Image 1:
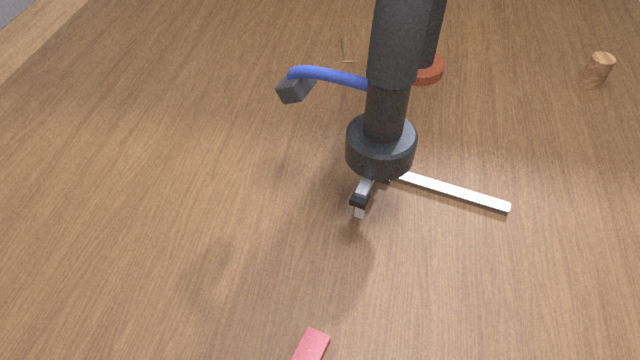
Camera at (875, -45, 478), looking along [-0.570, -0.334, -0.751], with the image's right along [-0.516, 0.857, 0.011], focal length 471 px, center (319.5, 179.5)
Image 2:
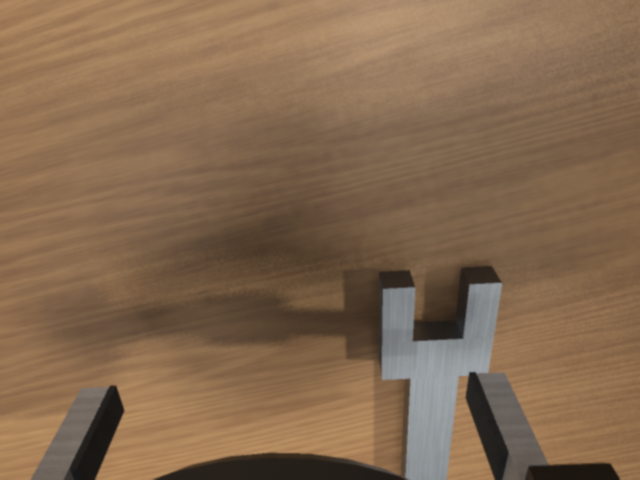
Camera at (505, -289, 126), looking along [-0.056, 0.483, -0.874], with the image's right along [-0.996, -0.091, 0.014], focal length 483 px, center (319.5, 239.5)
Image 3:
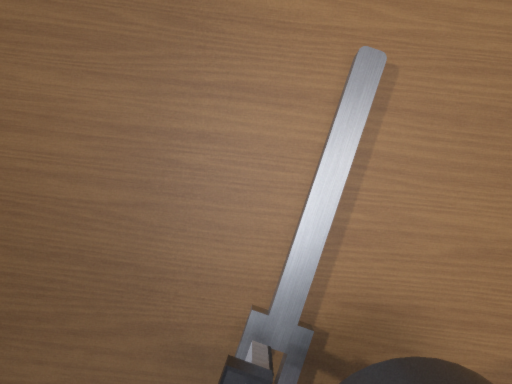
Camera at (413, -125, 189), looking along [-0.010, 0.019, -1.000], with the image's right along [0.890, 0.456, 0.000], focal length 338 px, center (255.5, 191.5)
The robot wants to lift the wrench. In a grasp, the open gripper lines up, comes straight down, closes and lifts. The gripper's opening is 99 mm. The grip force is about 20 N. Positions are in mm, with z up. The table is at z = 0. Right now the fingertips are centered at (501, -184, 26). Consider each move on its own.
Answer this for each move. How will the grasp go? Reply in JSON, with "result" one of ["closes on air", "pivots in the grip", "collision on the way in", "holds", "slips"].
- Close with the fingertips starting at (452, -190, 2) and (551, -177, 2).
{"result": "collision on the way in"}
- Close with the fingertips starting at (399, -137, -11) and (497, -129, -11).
{"result": "collision on the way in"}
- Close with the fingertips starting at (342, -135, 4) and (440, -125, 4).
{"result": "collision on the way in"}
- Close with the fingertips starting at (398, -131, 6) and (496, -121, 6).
{"result": "holds"}
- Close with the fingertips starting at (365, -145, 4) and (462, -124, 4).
{"result": "holds"}
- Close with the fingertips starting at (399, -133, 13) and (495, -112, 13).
{"result": "closes on air"}
